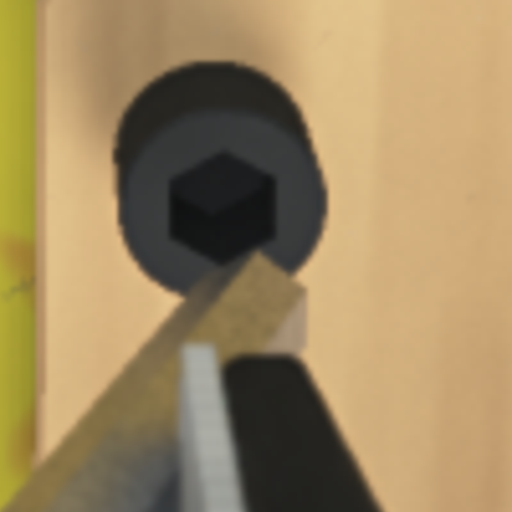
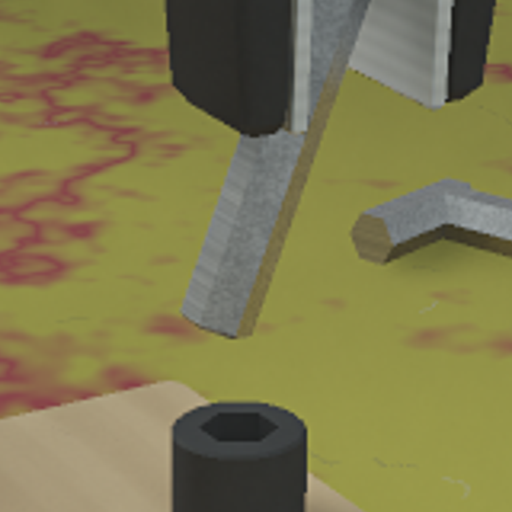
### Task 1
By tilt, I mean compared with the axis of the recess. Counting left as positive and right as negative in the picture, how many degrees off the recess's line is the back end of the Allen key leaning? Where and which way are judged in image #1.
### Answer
21.1°

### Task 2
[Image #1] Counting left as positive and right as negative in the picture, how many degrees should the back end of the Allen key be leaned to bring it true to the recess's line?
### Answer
-21.1°

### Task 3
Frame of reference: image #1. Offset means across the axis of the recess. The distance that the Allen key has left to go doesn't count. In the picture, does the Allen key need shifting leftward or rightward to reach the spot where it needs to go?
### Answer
It needs shifting leftward.

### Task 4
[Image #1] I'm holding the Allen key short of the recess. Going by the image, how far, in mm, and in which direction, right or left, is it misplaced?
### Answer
0.9 mm, right

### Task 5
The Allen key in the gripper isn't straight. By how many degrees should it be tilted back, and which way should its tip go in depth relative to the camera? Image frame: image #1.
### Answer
5.8°, tip toward the camera

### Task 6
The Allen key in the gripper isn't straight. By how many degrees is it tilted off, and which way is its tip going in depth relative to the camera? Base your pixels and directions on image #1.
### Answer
5.8°, tip away from the camera

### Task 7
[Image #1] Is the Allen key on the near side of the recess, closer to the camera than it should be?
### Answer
No
